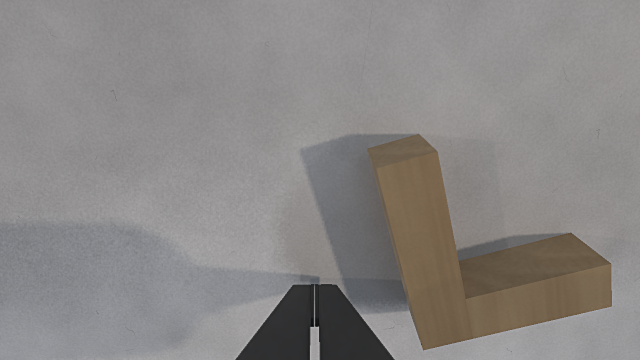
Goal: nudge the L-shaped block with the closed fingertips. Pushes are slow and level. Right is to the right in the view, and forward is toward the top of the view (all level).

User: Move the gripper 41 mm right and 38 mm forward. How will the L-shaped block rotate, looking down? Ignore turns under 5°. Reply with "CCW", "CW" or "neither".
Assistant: CW
